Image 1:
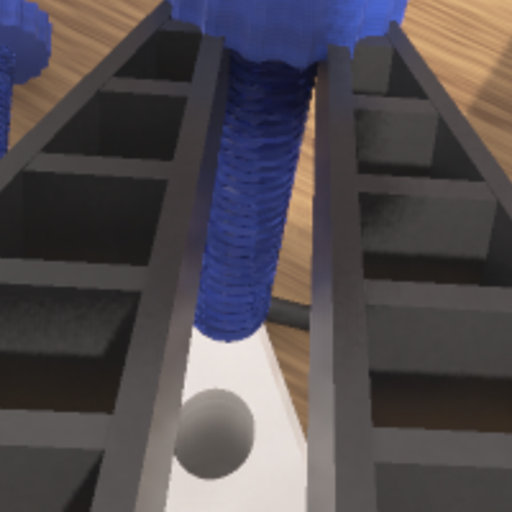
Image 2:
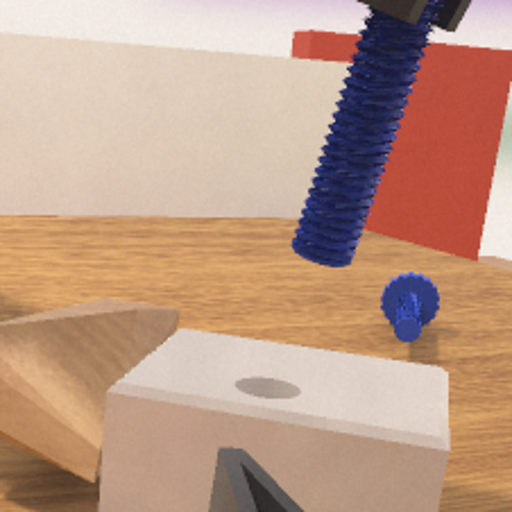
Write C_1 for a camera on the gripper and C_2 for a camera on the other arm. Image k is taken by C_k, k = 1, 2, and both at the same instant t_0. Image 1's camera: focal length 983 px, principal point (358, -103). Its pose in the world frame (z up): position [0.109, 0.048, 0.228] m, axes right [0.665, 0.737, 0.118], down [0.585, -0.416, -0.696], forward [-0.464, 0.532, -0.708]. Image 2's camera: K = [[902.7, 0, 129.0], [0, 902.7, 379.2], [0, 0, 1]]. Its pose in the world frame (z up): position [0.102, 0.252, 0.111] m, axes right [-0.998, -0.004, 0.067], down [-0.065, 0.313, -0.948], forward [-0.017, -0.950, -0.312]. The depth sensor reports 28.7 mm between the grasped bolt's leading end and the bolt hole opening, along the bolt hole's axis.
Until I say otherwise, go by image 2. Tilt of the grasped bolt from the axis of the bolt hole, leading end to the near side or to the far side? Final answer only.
far side
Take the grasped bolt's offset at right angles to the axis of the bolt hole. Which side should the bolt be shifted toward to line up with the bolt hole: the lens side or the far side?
the far side
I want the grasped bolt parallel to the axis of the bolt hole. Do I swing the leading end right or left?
right
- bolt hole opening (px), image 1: (213, 432)
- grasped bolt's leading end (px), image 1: (227, 307)
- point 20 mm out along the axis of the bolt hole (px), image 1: (215, 389)
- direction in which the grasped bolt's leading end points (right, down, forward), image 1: [-0.18, 0.84, 0.51]
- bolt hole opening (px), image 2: (267, 387)
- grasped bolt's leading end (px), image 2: (320, 254)
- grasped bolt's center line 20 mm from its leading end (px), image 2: (356, 149)
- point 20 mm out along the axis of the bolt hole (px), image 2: (279, 291)
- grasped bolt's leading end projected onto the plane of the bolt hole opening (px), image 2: (301, 400)
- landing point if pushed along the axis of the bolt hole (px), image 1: (223, 377)
